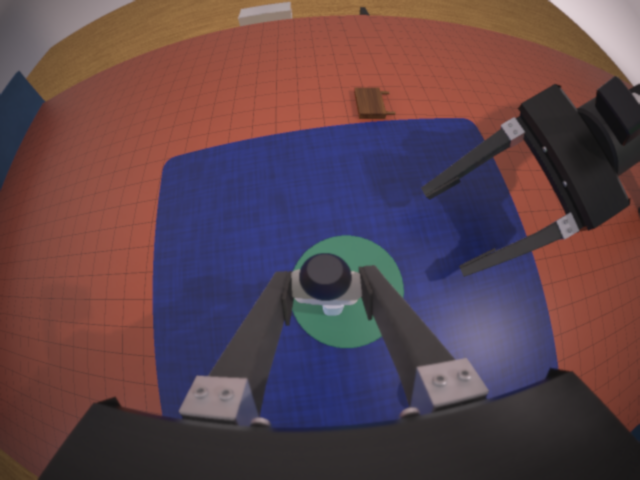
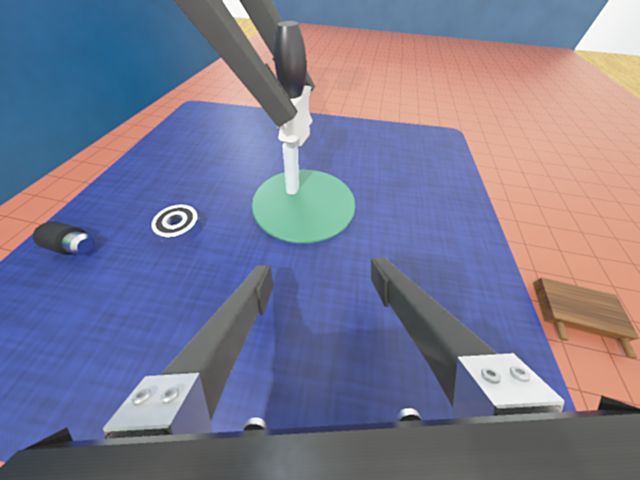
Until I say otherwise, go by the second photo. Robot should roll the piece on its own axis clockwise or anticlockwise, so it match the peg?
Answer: anticlockwise

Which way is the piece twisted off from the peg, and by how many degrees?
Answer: Clockwise, 6°

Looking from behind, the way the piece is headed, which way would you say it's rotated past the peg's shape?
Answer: Clockwise.

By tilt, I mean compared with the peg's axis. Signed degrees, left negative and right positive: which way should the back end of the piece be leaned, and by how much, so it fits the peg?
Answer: +2°

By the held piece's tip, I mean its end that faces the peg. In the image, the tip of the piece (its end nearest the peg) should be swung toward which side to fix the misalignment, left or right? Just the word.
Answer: left

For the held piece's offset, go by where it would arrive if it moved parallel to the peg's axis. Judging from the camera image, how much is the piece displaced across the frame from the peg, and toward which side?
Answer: 6.4 mm toward the right

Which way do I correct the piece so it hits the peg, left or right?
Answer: left

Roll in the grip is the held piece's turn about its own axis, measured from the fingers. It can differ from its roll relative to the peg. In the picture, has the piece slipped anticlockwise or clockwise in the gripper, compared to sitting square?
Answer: clockwise

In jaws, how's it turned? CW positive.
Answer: +6°

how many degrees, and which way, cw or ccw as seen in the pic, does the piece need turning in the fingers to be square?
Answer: 6° ccw

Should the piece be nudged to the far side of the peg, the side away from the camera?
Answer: No
